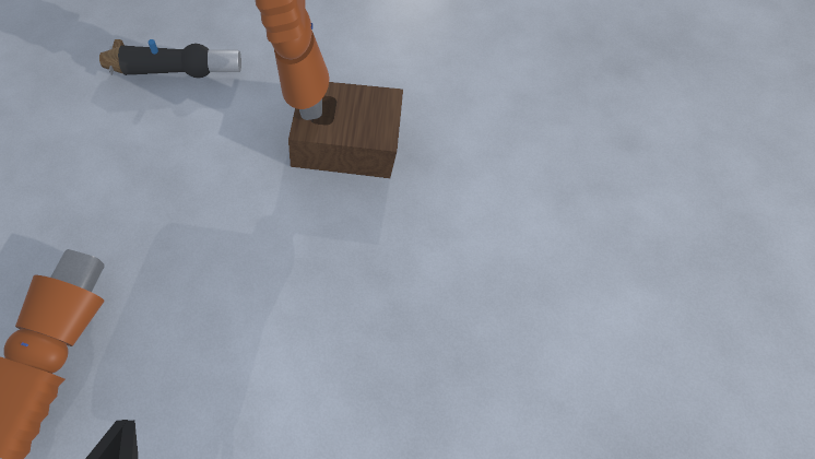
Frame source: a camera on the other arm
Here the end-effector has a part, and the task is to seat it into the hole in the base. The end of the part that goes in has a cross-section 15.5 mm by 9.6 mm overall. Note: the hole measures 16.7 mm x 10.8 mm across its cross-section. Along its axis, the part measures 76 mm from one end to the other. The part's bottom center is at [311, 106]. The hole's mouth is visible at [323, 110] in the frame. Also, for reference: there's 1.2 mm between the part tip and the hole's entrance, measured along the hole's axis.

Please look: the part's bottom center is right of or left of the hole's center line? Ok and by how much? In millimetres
left, 5.2 mm
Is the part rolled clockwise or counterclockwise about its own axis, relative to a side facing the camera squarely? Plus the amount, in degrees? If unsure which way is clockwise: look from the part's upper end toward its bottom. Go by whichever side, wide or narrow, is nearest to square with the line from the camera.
clockwise, 11 deg
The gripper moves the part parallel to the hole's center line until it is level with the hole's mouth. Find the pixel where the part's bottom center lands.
[311, 108]
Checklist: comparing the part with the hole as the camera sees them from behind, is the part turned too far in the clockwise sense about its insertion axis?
No
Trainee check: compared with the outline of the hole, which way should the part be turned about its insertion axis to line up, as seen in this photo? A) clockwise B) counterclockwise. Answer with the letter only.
A
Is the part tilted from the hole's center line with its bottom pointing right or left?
right
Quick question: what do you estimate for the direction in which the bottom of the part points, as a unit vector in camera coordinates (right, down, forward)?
[0.23, 0.44, 0.87]
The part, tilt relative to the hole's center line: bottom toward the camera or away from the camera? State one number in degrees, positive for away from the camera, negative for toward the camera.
-2
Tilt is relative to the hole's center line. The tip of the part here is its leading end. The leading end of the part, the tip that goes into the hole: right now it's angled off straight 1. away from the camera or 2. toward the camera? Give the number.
2
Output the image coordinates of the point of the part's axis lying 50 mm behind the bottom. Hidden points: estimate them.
[283, 5]
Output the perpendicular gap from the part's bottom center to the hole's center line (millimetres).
5.2 mm
